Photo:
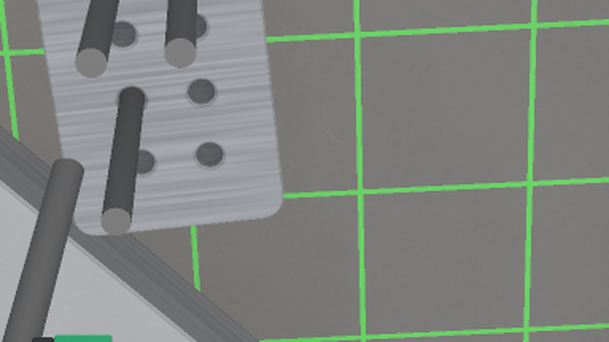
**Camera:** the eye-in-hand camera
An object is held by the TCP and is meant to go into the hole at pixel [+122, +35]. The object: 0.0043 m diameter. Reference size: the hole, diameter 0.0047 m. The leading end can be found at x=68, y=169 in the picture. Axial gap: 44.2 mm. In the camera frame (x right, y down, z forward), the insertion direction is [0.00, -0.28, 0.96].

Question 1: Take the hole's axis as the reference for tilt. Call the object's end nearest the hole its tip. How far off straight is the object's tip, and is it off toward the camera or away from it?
20°, toward the camera
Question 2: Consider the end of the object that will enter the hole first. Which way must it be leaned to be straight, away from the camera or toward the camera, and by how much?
Away from the camera, 20°
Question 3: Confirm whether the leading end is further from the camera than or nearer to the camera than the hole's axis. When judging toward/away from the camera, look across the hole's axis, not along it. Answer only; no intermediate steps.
further
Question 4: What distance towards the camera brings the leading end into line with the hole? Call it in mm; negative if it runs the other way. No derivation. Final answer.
+2
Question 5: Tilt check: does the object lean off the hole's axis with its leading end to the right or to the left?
right
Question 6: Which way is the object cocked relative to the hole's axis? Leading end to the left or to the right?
right
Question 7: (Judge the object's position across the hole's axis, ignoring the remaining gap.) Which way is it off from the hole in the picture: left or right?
Left
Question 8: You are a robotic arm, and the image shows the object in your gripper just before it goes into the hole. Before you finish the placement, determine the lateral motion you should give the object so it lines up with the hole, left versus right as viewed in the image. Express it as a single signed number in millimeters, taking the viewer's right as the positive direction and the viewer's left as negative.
+4 mm
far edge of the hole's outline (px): x=119, y=48
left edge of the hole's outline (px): x=108, y=33
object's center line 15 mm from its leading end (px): x=43, y=262
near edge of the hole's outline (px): x=124, y=22
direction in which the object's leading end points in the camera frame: [0.11, -0.58, 0.81]
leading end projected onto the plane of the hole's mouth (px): x=96, y=41
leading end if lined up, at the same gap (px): x=100, y=162
